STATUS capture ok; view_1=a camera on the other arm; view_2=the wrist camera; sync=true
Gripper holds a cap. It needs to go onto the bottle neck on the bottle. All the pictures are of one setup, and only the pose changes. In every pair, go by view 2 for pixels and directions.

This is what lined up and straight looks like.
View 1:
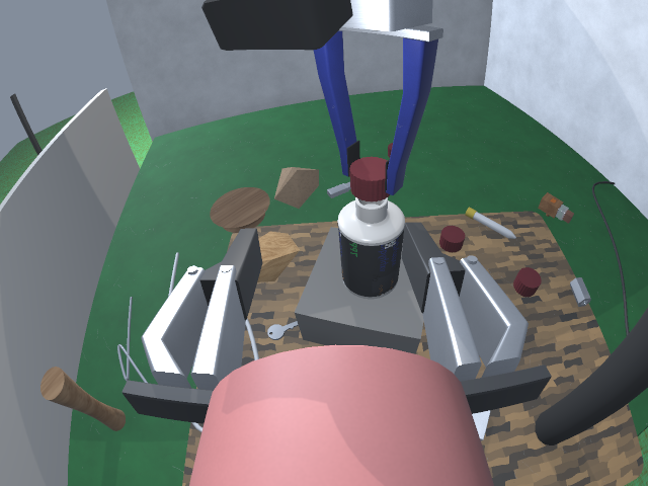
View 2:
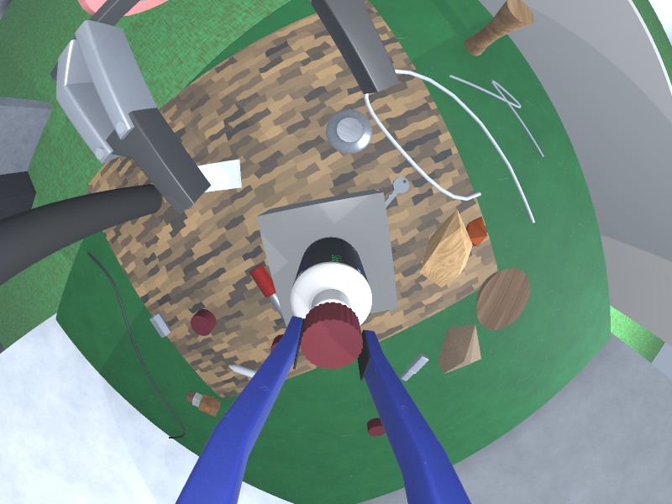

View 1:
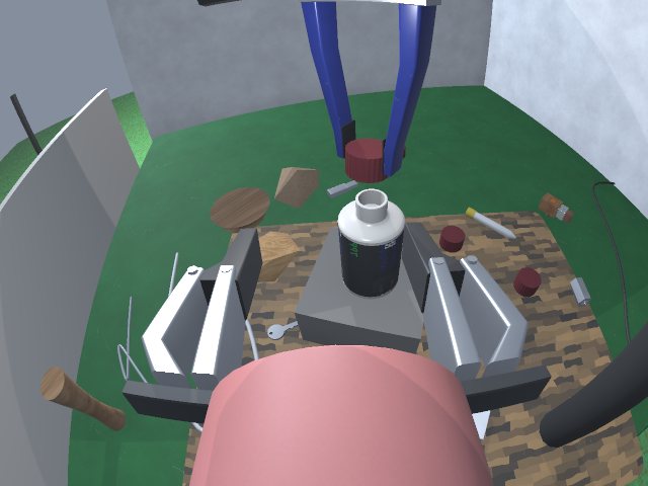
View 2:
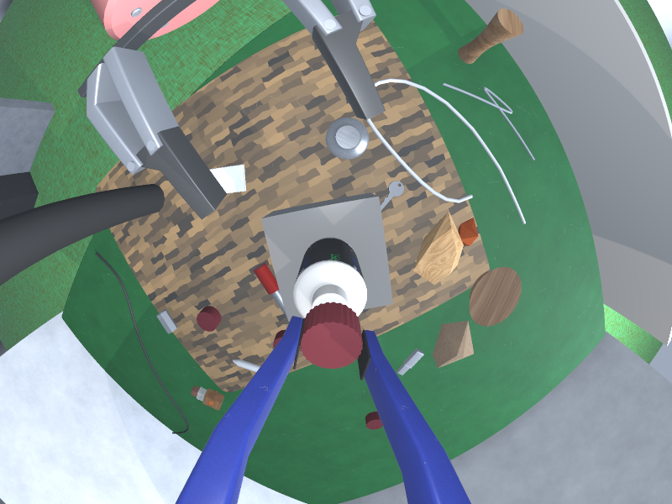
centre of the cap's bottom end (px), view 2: (331, 325)
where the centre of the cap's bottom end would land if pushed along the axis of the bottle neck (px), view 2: (331, 303)
